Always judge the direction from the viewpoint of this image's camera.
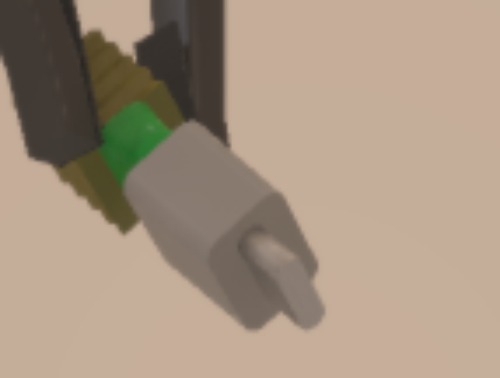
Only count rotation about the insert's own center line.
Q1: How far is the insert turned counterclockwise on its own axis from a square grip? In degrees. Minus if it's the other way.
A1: -27
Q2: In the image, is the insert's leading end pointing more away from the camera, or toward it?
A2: toward
